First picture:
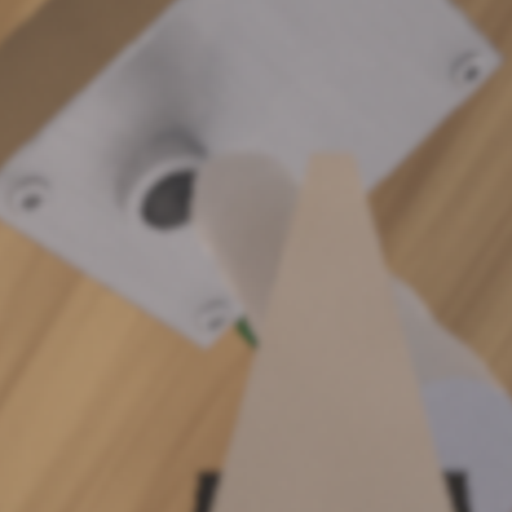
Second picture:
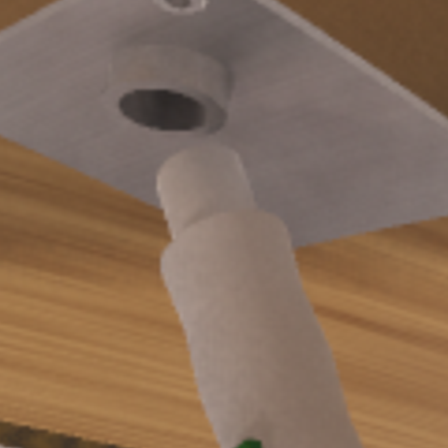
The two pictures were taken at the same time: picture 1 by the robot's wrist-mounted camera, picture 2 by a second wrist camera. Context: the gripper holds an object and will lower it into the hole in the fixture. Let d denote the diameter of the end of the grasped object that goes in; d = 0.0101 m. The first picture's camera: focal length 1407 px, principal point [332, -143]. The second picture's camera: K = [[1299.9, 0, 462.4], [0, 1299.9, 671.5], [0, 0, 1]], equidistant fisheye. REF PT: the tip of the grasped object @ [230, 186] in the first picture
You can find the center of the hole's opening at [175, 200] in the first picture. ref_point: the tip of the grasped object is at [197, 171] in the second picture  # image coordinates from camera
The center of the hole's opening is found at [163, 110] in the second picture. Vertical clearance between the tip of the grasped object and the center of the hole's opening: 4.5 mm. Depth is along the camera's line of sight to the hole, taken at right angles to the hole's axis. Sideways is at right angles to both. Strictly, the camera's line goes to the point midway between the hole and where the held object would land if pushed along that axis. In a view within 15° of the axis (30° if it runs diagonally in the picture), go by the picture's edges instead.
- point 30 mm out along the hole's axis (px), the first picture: [264, 353]
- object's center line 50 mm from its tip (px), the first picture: [324, 307]
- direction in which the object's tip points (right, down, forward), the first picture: [-0.26, -0.02, 0.96]
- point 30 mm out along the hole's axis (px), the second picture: [115, 359]
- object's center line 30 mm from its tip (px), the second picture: [269, 385]
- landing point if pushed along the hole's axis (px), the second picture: [204, 137]
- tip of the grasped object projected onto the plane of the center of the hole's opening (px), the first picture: [217, 166]
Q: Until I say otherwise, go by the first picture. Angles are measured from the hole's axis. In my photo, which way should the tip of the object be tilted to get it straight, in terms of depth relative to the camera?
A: Toward the camera
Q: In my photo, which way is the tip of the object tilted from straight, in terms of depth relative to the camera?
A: Away from the camera
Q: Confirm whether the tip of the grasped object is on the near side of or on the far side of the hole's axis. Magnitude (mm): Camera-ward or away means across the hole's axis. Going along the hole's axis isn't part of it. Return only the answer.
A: near side, 1.0 mm
